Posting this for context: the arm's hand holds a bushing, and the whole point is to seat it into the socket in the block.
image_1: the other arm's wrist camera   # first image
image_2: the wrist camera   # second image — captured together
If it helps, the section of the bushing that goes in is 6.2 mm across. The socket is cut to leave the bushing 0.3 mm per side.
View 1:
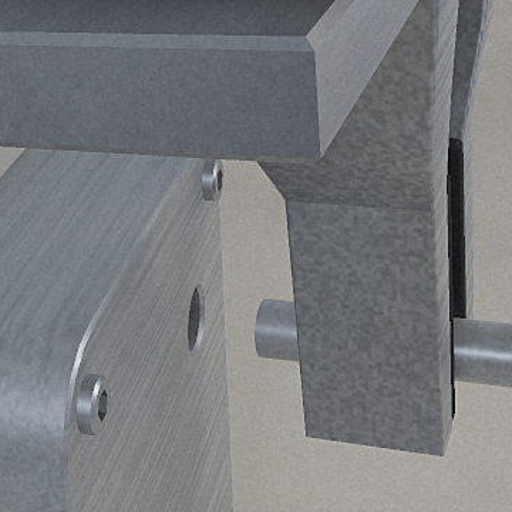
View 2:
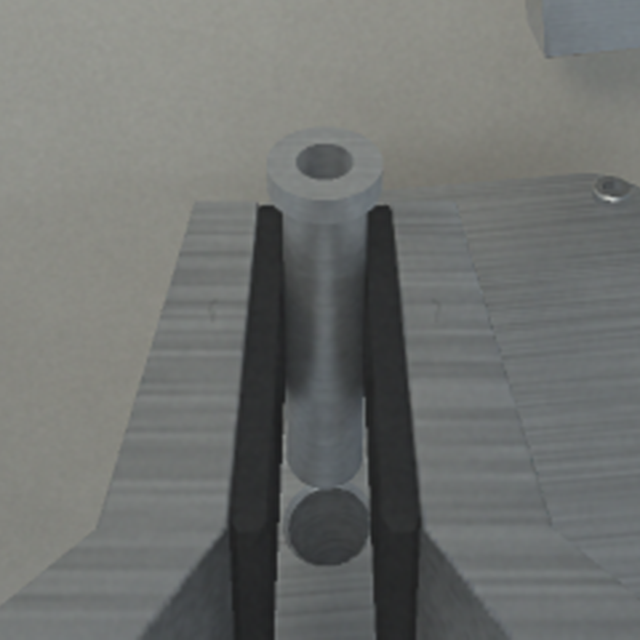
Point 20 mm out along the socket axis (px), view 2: (306, 326)
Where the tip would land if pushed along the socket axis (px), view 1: (195, 320)
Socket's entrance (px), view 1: (196, 319)
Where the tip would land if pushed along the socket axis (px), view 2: (332, 521)
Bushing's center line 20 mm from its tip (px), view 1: (455, 349)
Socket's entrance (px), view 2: (328, 521)
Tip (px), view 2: (324, 453)
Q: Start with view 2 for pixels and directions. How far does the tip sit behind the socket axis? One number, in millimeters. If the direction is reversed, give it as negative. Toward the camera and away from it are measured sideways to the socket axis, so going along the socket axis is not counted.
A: -0.1
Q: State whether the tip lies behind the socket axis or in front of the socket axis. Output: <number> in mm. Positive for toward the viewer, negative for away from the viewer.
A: 0.1
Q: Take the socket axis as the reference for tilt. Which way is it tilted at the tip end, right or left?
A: left
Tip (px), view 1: (263, 327)
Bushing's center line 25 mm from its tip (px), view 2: (324, 198)
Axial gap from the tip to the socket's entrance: 7.4 mm
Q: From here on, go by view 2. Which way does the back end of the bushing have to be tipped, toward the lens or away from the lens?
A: Away from the lens
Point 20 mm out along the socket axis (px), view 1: (383, 339)
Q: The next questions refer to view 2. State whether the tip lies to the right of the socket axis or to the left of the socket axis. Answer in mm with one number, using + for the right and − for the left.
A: 0.3
